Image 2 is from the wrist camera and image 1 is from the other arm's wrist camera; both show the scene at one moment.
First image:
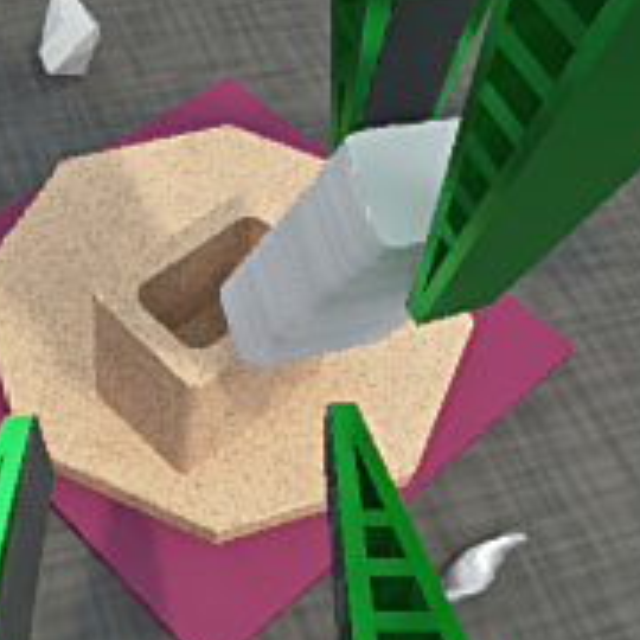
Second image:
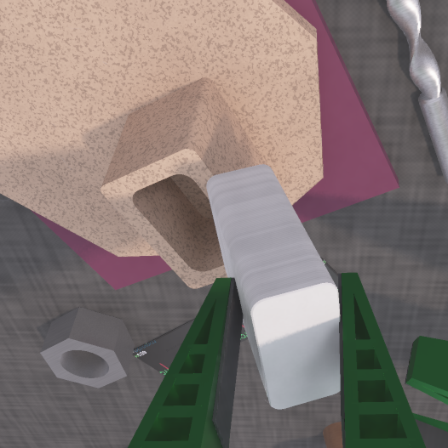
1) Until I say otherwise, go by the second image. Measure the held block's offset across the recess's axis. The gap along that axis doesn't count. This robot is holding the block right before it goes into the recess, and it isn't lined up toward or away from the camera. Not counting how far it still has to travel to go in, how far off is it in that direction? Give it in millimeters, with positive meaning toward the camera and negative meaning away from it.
+14 mm
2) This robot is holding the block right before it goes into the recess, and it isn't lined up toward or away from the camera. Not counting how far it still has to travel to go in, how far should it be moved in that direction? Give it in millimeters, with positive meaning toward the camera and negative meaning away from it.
-14 mm
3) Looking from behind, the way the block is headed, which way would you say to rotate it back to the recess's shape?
Counterclockwise.
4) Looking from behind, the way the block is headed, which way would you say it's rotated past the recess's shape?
Clockwise.
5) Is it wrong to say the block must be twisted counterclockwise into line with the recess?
No
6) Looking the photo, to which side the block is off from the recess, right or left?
Right
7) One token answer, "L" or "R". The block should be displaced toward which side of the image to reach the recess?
L
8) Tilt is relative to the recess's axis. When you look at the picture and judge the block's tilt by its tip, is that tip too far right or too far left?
The tip is too far left.
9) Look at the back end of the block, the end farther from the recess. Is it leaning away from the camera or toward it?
Toward it
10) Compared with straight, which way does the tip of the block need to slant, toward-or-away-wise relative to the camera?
Toward the camera
